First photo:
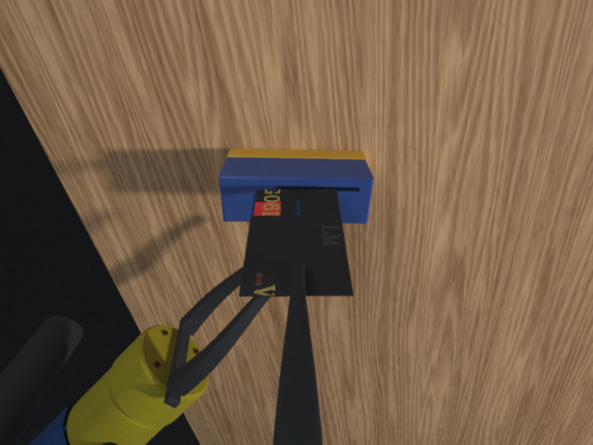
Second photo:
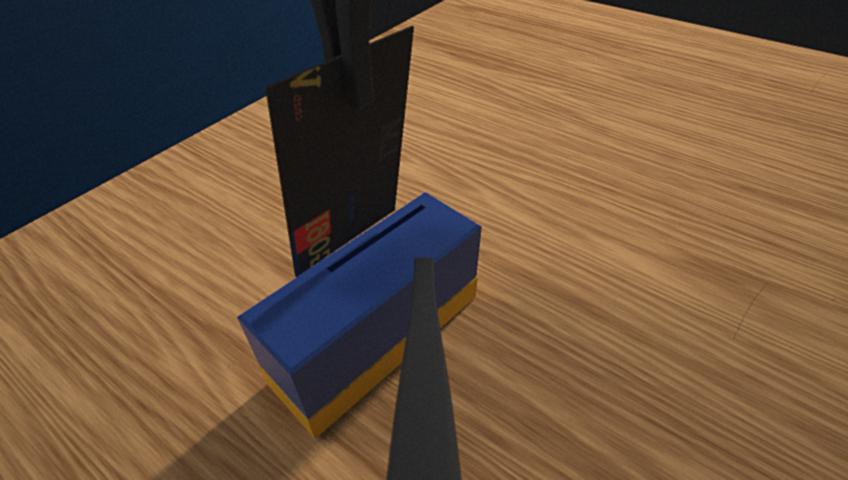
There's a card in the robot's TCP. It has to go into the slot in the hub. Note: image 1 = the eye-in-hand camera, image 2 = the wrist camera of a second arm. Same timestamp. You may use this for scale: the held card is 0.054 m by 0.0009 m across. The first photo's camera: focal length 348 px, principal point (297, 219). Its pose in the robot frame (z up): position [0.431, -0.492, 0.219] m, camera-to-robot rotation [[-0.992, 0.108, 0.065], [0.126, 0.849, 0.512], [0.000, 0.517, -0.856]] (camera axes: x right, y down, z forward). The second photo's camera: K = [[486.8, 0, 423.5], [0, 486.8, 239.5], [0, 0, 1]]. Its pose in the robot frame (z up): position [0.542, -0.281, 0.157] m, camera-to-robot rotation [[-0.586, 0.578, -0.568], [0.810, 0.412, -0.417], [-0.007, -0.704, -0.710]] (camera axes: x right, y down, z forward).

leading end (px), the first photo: (295, 189)
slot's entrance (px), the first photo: (318, 189)
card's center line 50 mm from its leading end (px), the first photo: (295, 242)
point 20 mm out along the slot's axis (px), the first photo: (319, 203)
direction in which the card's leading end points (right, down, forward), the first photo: [-0.01, -0.65, 0.76]
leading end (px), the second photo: (348, 241)
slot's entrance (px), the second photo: (379, 235)
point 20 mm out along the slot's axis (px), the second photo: (376, 201)
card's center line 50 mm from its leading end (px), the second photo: (347, 150)
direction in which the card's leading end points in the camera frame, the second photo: [-0.12, 0.62, 0.77]
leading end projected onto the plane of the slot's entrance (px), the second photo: (350, 251)
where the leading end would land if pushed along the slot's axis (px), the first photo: (295, 185)

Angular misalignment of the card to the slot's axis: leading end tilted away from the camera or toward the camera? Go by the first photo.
toward

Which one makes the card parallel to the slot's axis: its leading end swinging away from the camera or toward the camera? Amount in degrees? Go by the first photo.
away, 9 deg

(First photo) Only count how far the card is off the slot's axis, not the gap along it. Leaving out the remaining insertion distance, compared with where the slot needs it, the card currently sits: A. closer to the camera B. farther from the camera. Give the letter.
A

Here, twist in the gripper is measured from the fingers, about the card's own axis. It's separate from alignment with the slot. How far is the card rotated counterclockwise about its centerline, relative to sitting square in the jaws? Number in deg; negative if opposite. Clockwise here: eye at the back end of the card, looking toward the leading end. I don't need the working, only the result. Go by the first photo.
0

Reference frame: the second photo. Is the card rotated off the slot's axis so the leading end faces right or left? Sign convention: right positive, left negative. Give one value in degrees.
-6
